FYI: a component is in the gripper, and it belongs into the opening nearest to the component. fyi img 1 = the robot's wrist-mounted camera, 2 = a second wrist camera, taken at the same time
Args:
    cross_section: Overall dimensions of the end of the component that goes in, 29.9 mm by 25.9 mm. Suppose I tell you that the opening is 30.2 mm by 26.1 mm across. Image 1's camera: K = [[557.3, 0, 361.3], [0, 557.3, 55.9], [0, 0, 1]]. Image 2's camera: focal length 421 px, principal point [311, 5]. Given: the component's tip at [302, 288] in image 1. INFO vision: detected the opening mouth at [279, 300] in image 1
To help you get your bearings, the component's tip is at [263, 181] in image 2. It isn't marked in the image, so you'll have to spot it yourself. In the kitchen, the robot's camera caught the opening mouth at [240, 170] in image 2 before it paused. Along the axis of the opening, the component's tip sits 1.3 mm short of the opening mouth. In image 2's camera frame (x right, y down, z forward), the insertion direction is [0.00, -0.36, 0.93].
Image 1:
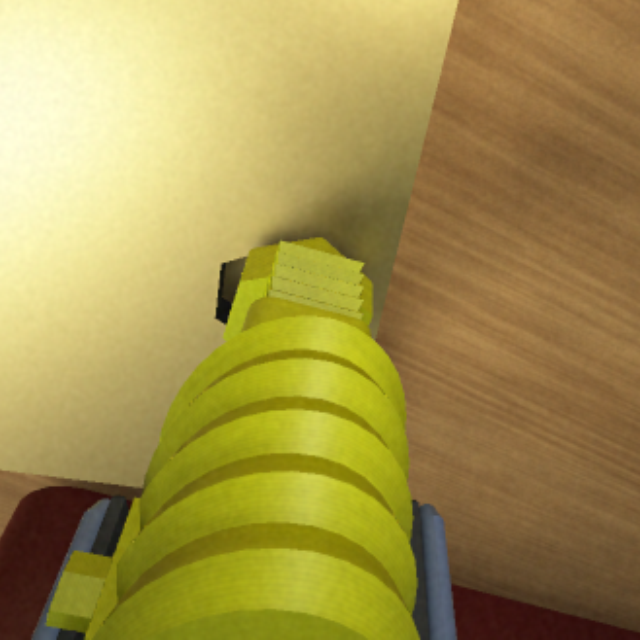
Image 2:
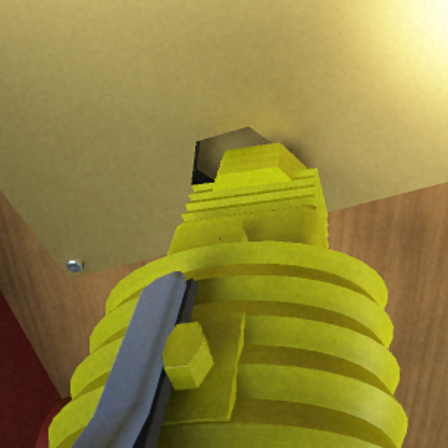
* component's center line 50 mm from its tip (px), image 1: [258, 590]
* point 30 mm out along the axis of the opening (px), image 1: [251, 440]
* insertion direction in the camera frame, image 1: [0.01, -0.36, 0.93]
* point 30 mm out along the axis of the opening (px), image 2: [218, 274]
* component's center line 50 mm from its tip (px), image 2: [228, 409]
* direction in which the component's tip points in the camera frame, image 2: [0.01, -0.37, 0.93]
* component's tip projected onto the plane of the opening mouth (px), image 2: [264, 178]
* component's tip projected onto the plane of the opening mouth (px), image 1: [303, 284]
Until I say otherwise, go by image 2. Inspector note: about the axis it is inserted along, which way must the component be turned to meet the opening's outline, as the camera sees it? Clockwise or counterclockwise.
counterclockwise
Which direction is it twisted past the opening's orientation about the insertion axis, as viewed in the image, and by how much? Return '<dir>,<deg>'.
clockwise,8
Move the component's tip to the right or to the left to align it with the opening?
left
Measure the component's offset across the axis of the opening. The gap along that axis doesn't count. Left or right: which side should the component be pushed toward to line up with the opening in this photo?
left
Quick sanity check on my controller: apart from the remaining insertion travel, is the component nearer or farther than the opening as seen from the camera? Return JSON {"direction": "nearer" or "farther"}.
{"direction": "farther"}
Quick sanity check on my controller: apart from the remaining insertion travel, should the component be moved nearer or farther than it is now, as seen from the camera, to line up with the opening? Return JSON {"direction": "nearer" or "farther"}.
{"direction": "nearer"}
